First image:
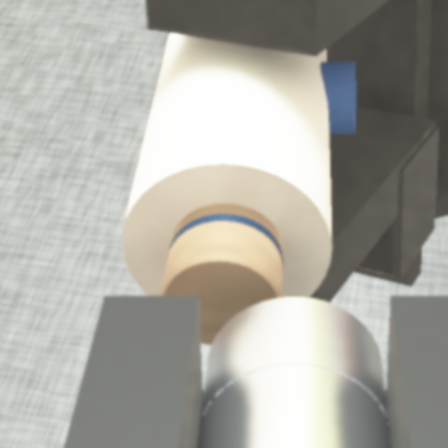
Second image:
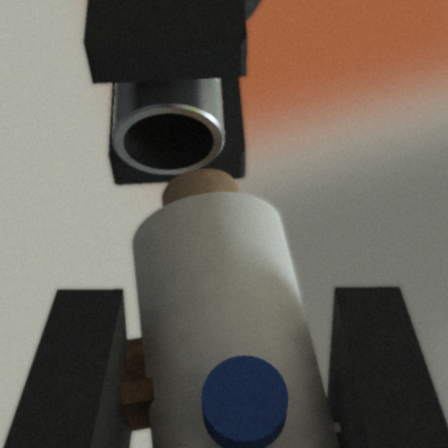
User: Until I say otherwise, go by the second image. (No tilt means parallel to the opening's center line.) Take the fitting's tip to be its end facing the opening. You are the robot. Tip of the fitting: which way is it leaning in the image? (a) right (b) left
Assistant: b
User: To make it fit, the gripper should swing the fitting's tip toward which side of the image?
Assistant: Right
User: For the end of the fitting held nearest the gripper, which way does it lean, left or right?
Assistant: right
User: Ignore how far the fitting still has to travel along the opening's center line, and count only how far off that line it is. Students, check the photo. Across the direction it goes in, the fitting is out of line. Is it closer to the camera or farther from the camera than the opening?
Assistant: Farther
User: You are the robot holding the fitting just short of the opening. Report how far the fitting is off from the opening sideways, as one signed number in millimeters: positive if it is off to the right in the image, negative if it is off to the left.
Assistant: +4.5 mm
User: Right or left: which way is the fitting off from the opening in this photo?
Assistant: It's off to the right.
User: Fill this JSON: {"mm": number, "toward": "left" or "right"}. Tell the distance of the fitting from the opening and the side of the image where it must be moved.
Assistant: {"mm": 4.5, "toward": "left"}
